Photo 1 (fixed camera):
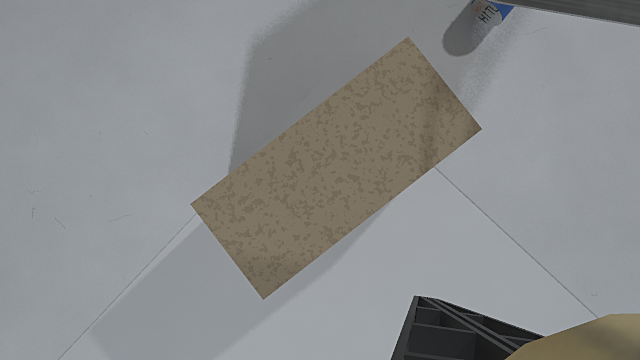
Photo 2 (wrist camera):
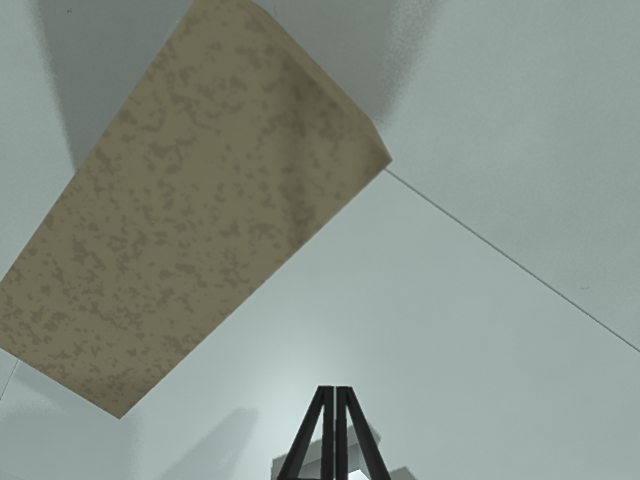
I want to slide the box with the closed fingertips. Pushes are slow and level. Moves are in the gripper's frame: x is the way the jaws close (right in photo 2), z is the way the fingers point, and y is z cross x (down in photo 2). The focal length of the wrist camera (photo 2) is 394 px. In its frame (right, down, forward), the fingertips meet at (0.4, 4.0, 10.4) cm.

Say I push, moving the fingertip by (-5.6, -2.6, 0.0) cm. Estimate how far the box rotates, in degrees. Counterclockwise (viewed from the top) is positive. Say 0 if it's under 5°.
-28

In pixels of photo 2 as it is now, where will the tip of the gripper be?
(104, 307)

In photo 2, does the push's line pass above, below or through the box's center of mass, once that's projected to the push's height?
Below it

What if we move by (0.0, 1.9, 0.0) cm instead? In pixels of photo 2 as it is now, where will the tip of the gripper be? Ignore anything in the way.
(334, 442)

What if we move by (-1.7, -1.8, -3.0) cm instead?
(238, 446)

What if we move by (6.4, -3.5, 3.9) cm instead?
(545, 216)

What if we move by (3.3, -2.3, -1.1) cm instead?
(490, 354)

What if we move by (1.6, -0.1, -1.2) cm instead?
(405, 430)

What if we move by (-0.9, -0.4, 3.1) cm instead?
(308, 308)

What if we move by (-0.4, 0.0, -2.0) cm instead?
(314, 462)
